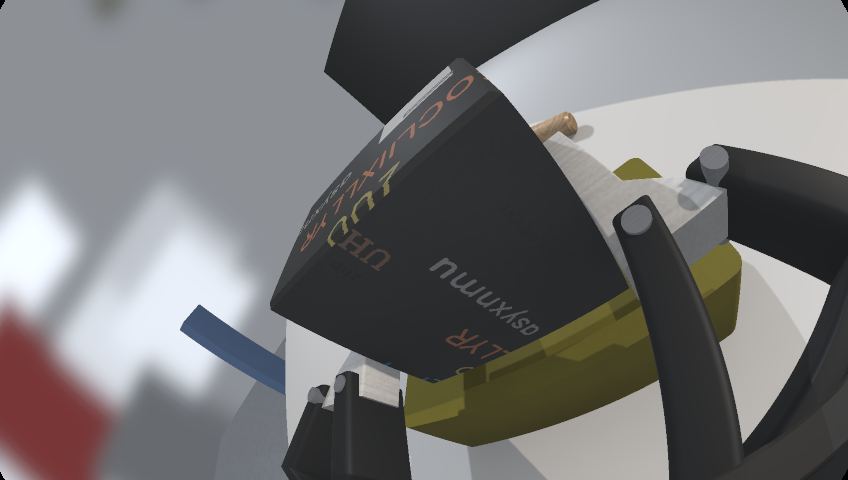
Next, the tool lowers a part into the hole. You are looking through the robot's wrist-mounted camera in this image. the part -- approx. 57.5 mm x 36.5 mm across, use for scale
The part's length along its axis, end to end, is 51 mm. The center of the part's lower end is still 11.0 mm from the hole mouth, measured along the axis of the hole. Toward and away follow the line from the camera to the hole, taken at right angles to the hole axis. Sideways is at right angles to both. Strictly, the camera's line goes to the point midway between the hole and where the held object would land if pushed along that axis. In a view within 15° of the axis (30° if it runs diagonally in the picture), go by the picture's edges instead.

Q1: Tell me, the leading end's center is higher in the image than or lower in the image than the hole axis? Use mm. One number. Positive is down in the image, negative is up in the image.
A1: 5.2
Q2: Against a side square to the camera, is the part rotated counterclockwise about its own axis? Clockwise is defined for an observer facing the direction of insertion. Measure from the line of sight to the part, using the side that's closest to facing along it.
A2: no
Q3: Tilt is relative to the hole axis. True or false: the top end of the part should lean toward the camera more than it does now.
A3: False
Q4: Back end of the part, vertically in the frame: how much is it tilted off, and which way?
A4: 2°, down
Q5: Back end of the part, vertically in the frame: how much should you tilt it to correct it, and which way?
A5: 2°, up
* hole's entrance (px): (540, 296)
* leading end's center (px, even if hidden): (509, 291)
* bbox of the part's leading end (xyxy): [434, 199, 625, 380]
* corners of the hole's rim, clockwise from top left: (461, 295), (600, 204), (661, 293), (463, 390)
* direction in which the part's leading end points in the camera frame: [0.71, 0.53, 0.47]
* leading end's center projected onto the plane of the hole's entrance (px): (529, 309)
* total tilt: 6°
